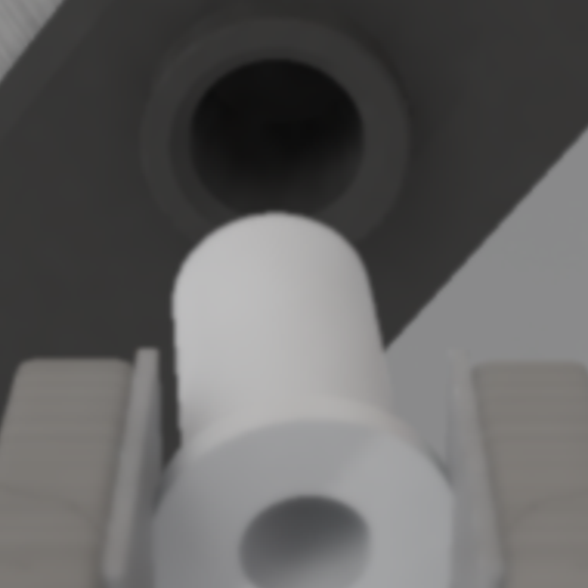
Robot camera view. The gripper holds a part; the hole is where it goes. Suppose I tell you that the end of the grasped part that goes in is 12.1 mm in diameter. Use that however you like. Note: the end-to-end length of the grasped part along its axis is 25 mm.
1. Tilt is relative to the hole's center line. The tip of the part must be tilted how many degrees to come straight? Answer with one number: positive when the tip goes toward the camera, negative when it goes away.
-4°
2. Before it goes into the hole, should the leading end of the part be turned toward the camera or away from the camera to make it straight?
away
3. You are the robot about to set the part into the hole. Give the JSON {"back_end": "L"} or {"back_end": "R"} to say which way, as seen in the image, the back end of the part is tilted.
{"back_end": "R"}
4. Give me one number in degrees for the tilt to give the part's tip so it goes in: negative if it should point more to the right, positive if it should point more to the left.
-5°
